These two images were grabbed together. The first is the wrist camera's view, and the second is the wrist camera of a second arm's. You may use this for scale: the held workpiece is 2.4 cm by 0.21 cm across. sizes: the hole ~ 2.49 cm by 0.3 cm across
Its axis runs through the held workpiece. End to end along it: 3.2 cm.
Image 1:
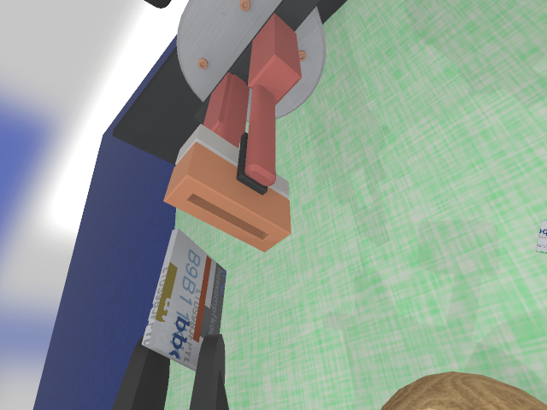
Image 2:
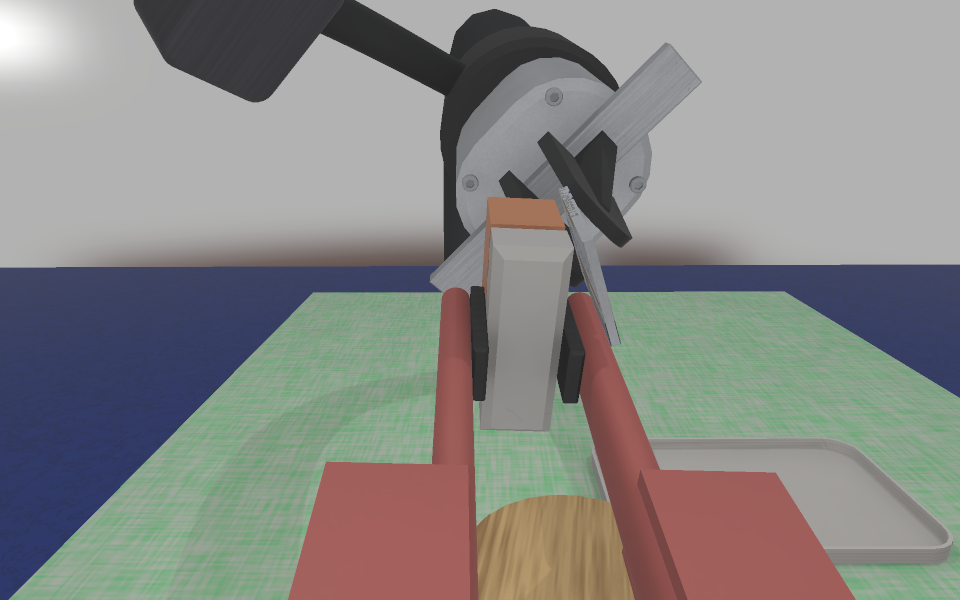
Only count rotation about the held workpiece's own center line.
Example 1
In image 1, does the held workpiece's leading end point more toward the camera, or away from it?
away
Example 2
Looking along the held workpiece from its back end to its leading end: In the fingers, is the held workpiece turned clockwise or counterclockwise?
counterclockwise
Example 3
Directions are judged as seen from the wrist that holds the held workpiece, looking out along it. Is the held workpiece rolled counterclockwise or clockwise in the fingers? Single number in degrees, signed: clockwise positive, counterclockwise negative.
-28
